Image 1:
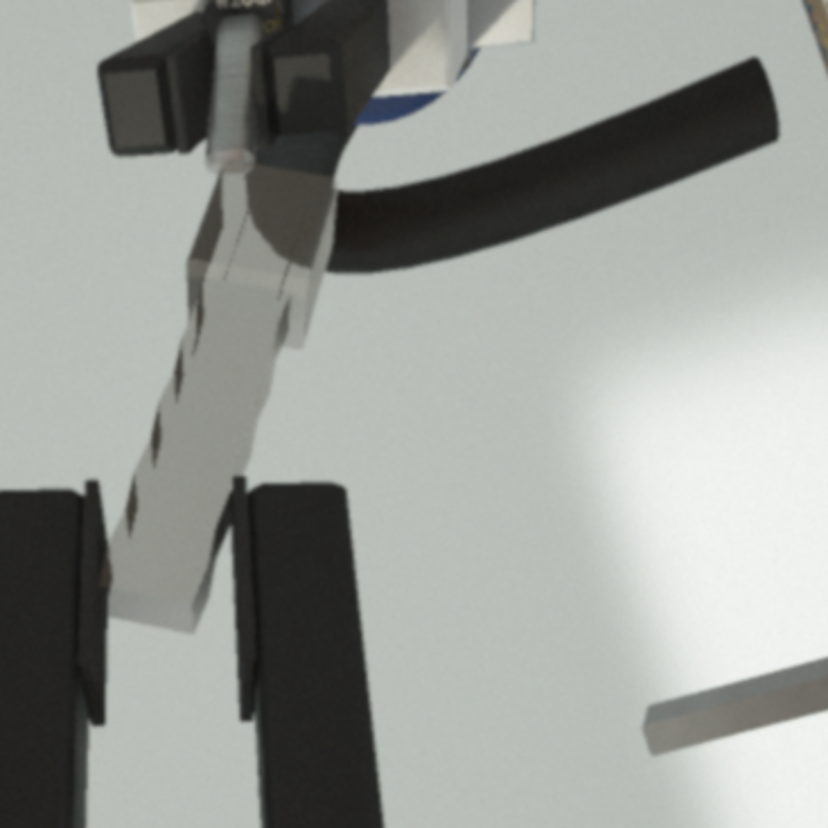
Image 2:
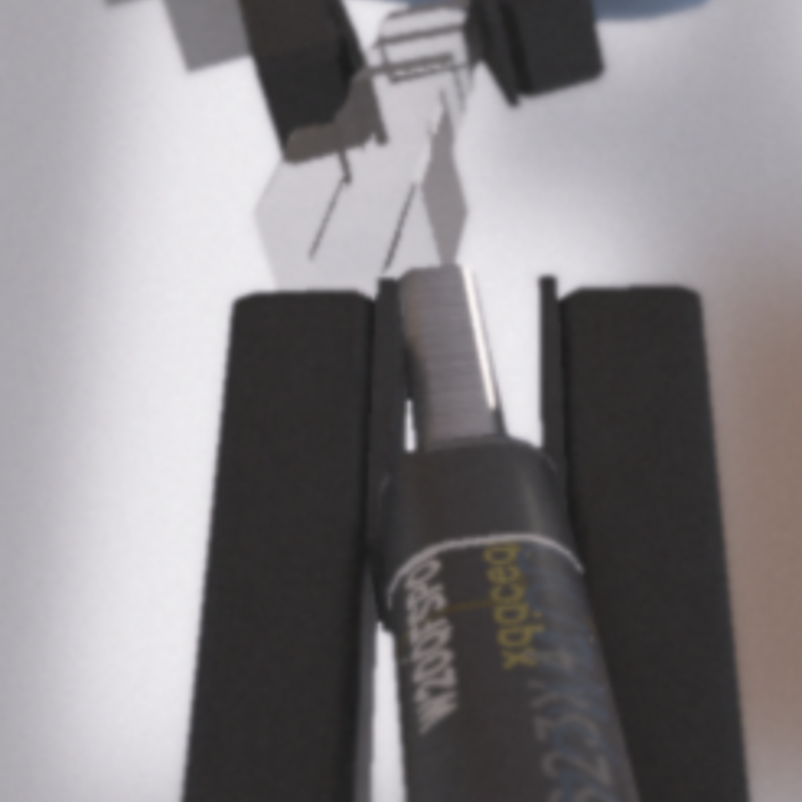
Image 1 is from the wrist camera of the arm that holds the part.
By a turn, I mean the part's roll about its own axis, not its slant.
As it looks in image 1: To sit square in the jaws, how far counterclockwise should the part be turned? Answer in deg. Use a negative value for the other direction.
-0.3
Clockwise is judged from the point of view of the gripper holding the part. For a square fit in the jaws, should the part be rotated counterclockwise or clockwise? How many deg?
clockwise, 0.3°
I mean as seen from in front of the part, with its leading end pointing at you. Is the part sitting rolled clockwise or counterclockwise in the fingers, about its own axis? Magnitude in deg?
clockwise, 0.3°
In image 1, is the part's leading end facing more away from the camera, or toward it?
away
